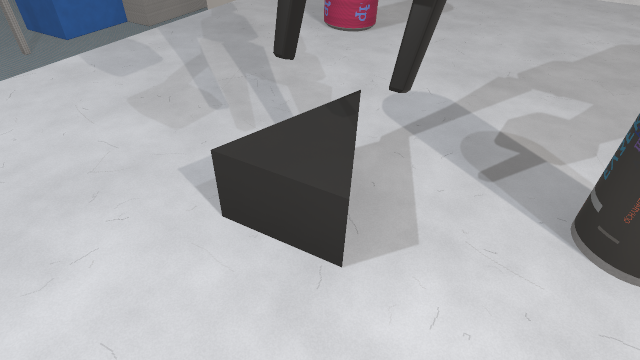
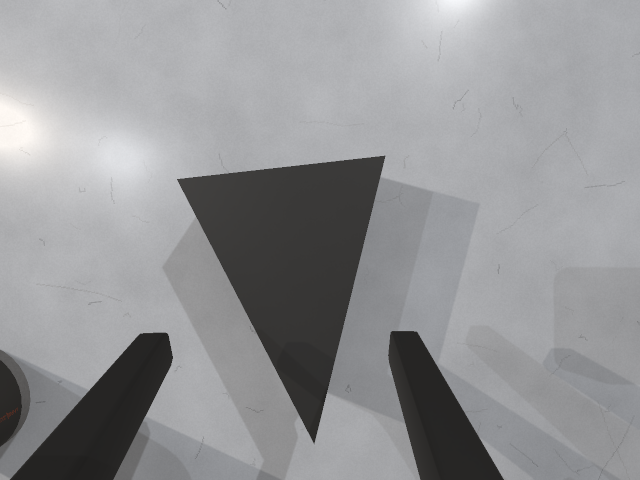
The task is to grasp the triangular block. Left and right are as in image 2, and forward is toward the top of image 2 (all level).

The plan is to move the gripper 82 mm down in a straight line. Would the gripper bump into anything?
Yes.
